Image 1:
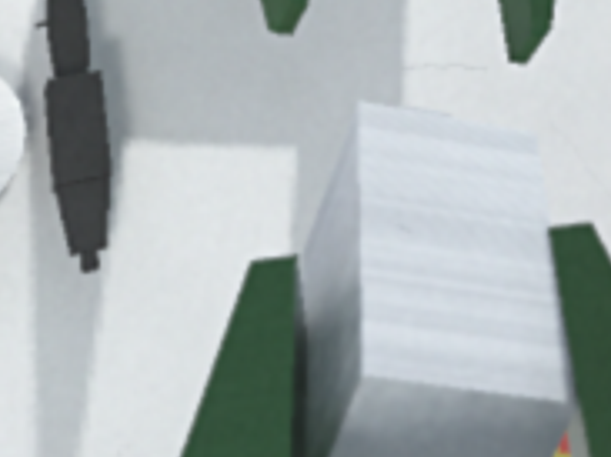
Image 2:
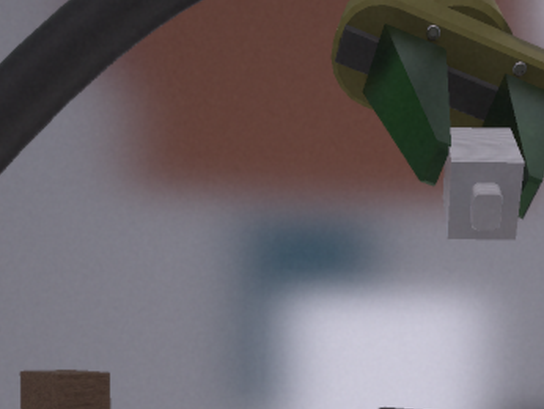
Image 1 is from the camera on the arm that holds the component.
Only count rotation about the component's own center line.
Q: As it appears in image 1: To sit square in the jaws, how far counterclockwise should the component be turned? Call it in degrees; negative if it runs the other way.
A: +20

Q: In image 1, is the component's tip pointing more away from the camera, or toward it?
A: Away
